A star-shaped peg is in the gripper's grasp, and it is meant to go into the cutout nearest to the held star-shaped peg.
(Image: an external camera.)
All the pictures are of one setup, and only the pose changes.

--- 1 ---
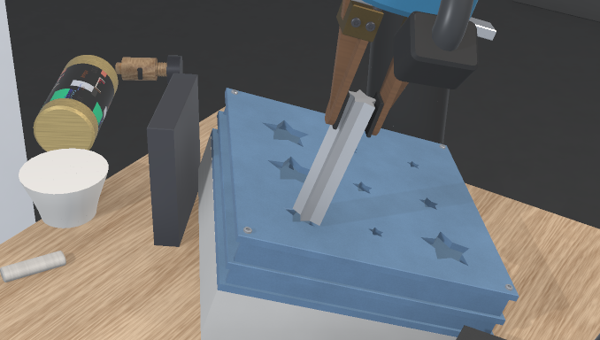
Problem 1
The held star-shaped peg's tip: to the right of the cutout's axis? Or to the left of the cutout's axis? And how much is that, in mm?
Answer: right, 3.6 mm

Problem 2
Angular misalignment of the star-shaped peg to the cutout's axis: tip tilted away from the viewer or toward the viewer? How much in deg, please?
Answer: toward, 1°

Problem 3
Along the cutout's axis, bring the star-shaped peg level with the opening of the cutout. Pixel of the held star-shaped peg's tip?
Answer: (307, 216)

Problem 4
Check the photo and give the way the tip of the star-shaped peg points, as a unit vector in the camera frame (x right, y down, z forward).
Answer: [-0.38, 0.83, 0.41]

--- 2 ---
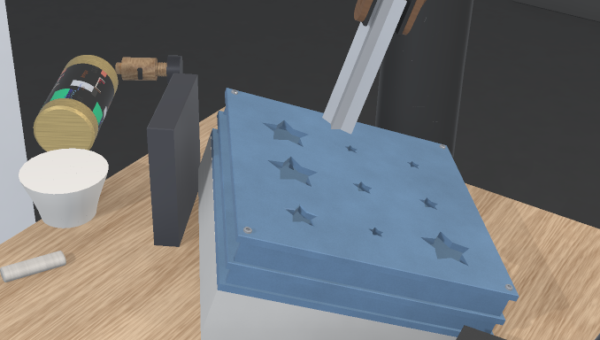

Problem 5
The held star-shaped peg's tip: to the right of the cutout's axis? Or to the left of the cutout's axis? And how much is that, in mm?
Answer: 0.0 mm

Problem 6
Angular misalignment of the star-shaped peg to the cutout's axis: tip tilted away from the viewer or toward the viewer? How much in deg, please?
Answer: 0°

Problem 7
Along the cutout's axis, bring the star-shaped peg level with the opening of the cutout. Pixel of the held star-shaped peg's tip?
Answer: (301, 215)

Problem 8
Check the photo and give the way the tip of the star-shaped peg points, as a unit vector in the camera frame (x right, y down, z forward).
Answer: [-0.35, 0.84, 0.42]
